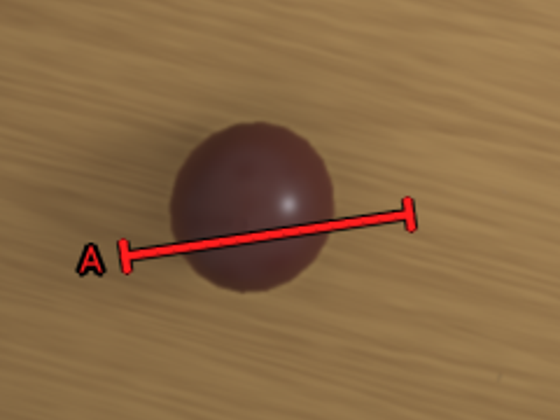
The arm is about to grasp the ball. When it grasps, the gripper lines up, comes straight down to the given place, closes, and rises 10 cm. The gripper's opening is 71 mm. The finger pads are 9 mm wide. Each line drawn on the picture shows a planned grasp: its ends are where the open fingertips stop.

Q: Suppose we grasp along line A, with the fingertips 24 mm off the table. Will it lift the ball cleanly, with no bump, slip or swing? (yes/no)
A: yes
